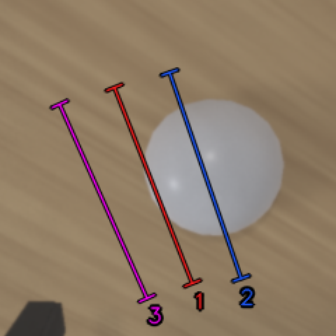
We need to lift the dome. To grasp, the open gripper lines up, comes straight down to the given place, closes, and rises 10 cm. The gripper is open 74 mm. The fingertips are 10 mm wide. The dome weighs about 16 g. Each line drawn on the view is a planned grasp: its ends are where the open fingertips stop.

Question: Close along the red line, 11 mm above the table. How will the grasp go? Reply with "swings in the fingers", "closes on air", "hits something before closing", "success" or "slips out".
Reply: slips out
